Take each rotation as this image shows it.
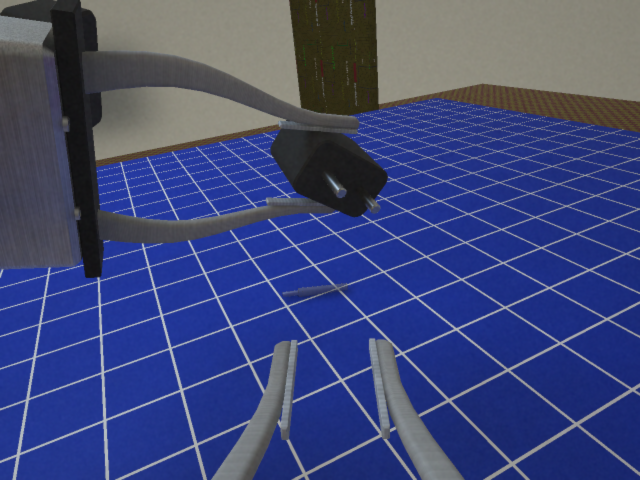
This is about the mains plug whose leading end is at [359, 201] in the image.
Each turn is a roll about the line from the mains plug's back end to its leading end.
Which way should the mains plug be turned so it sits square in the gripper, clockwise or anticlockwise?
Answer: Anticlockwise
